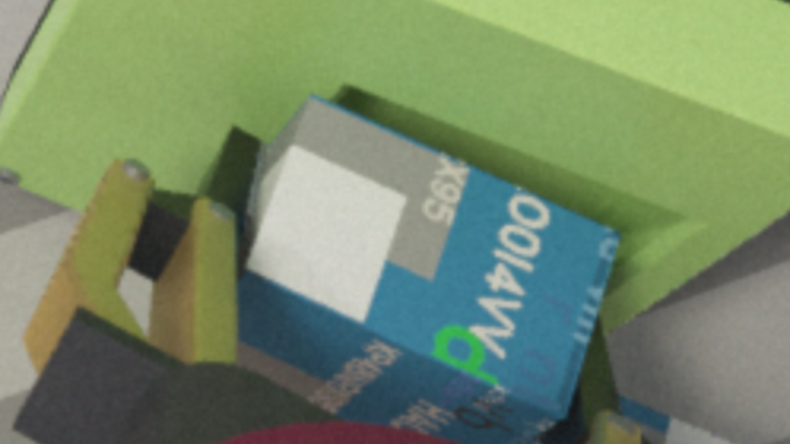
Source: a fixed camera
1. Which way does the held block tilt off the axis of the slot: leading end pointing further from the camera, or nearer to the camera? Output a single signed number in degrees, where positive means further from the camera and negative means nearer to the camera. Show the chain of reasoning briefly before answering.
If it were straight, the held block would be seen about 66° from end-on
It's seen about 63° from end-on
Its rear end leans 66 - 63 = 3° nearer to the camera, so its leading end points further from the camera
=> 3
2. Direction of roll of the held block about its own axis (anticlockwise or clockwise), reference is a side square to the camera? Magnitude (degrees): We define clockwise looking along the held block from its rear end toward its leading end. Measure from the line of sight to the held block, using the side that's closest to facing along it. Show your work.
Across its leading end, its midline runs from [265, 149] to [557, 283]
Square to the camera, that would run from [259, 160] to [566, 272]
So it's rolled about 11° clockwise
=> Clockwise, 11 degrees
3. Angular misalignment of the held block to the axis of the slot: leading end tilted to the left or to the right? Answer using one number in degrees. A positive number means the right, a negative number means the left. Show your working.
Leading end at [409, 215]
30 mm back along its center line: [359, 360]
If it were straight, that would be at [367, 366]
The difference has a component of 9.4 px to the left
At about 6.17 px/mm, that's 9.4 / 6.17 = 1.5 mm
Its rear end leans asin(1.5 / 30) = 3° that way, so its leading end points to the right
=> 3
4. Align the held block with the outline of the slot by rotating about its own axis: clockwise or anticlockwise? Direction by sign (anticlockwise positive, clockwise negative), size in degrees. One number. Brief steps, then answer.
Across its leading end, its midline runs from [265, 149] to [557, 283]
Matched to the slot, that would run from [265, 149] to [557, 283]
So it's rolled about 0°
=> 0
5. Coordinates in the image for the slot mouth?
[459, 210]
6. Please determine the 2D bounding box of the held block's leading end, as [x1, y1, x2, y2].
[223, 91, 621, 329]
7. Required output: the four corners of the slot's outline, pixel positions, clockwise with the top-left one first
[352, 91], [690, 223], [557, 319], [257, 198]
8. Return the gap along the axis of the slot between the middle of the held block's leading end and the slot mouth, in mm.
4.8 mm
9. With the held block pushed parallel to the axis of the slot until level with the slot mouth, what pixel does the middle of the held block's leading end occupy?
[416, 191]
